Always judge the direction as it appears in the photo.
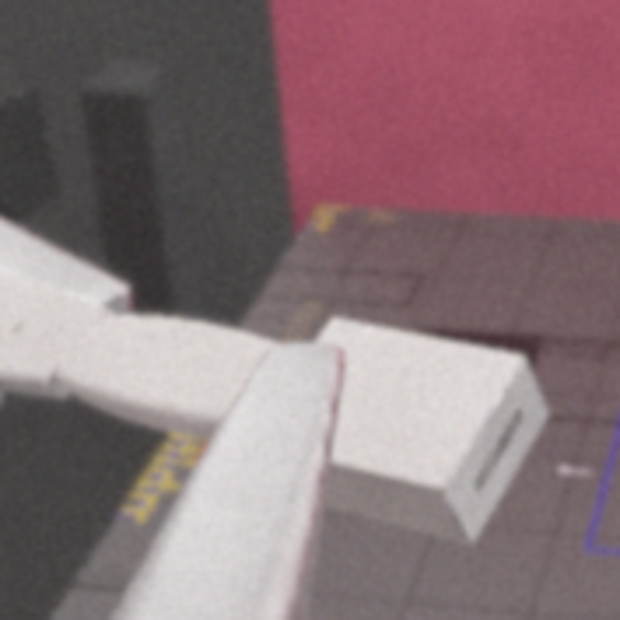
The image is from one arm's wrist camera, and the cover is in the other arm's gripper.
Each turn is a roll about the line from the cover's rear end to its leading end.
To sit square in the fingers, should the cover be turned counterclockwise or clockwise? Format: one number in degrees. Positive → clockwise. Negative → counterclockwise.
19.0
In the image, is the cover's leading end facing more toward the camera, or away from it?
Toward
